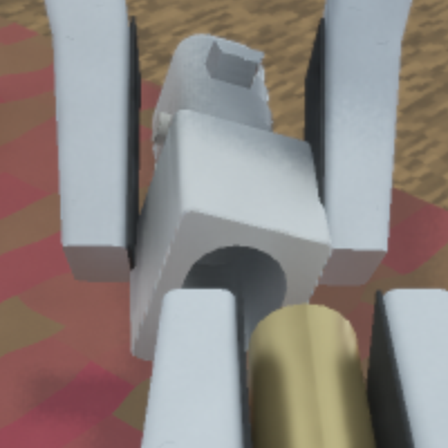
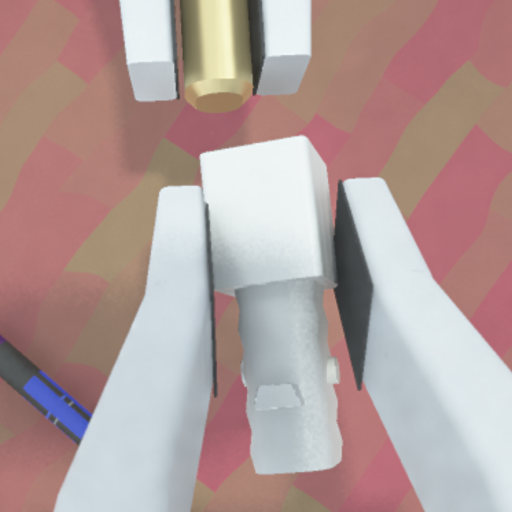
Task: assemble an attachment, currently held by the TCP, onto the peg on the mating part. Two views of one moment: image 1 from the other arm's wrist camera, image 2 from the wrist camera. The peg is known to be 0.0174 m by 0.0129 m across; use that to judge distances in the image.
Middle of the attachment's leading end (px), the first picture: (229, 302)
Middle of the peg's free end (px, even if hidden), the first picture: (300, 354)
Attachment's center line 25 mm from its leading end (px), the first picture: (217, 197)
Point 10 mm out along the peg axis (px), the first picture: (295, 308)
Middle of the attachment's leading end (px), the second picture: (265, 159)
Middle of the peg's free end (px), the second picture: (219, 102)
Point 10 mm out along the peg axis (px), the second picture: (222, 154)
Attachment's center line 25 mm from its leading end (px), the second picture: (280, 290)
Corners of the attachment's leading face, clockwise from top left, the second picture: (197, 153), (305, 134), (327, 165), (232, 181)
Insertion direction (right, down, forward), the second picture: [-0.06, -0.99, 0.11]
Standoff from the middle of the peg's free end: 11 mm
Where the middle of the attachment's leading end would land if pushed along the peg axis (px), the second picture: (262, 101)
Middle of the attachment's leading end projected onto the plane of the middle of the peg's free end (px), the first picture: (231, 355)
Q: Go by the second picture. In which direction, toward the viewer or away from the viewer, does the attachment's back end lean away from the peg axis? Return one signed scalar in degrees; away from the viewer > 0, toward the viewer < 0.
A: -3
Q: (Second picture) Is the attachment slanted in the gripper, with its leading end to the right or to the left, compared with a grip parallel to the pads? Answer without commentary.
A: Left
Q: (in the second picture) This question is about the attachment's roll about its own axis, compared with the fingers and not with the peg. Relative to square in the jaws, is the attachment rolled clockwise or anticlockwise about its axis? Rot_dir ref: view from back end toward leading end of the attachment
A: Anticlockwise
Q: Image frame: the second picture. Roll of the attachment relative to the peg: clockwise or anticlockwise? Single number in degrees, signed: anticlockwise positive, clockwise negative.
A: 18
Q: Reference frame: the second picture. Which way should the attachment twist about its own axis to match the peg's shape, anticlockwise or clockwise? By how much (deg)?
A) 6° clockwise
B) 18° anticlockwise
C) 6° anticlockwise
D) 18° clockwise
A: D
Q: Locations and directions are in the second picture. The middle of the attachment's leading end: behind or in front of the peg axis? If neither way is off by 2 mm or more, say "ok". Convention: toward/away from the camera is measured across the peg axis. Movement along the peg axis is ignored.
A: ok
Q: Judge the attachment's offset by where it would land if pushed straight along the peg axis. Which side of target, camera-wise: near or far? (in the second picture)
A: Far.
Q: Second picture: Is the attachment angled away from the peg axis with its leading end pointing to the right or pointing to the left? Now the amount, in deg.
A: Left, 2°
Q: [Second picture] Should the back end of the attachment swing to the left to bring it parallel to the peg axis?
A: Yes
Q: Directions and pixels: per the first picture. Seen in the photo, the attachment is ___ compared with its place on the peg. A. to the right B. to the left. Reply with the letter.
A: B
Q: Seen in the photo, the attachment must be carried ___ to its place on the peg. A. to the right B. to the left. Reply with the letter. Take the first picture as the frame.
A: A
